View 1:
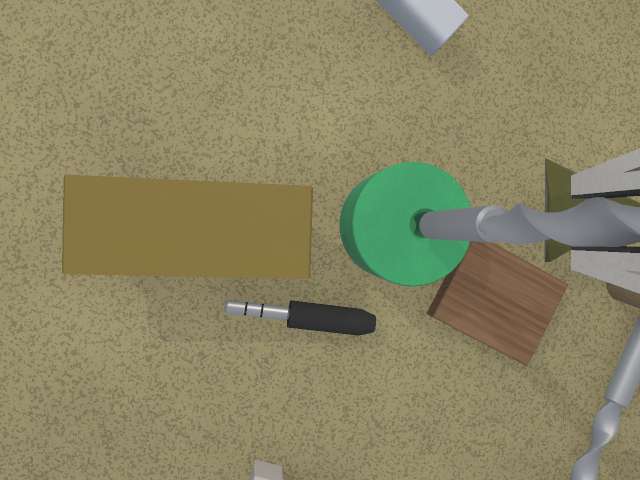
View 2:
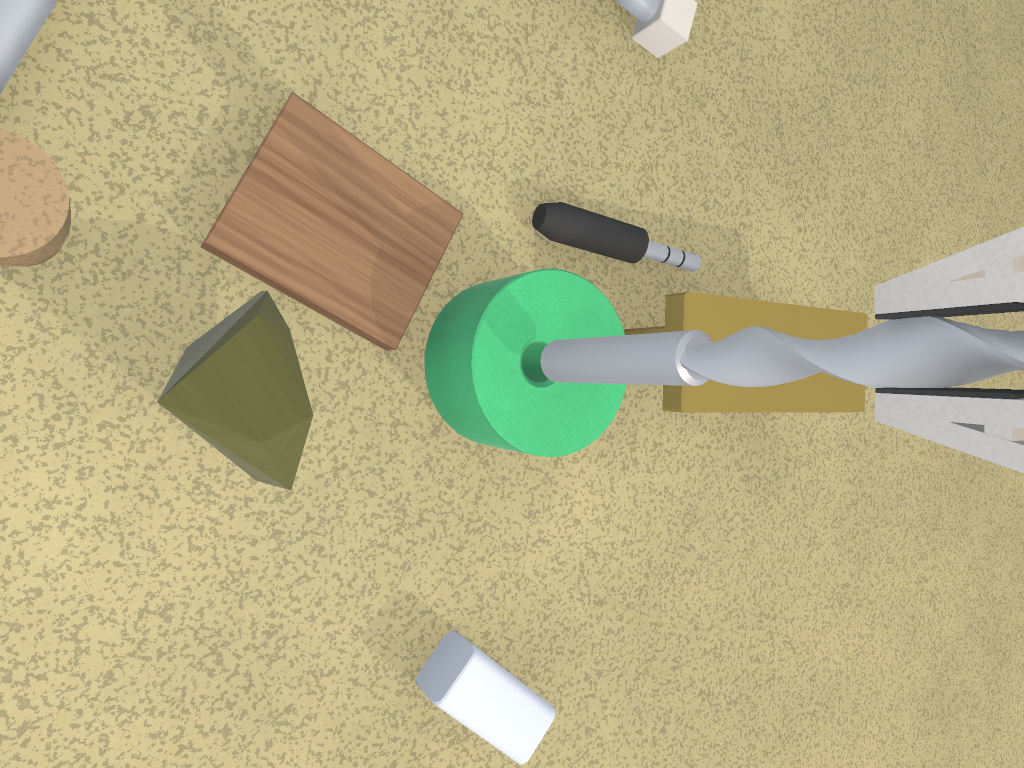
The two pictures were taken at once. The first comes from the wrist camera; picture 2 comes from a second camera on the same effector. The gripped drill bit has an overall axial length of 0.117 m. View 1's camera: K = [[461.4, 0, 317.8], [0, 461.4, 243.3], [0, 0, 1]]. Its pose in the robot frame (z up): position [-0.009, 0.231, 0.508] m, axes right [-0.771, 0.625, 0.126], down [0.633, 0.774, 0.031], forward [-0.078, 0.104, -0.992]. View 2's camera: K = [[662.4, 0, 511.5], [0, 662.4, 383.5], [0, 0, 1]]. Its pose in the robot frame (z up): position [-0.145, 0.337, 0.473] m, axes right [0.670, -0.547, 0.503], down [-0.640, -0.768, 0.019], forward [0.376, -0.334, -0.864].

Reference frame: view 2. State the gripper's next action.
It's lined up and straight, so guide it straight in.
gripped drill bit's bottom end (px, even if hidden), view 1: (431, 225)
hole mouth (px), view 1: (425, 225)
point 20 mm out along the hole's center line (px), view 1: (443, 224)
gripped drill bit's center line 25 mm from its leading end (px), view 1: (457, 224)
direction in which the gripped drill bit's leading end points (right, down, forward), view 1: [-0.13, -0.03, 0.99]
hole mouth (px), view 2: (541, 362)
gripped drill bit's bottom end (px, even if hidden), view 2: (556, 361)
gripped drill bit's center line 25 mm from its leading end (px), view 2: (614, 359)
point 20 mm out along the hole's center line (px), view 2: (583, 361)
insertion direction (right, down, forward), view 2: [-0.50, -0.02, 0.86]
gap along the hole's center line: 7.2 mm
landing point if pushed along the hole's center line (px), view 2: (541, 361)
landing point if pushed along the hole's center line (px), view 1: (425, 225)
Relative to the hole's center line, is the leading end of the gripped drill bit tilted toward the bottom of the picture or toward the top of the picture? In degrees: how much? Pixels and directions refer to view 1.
0.1° up
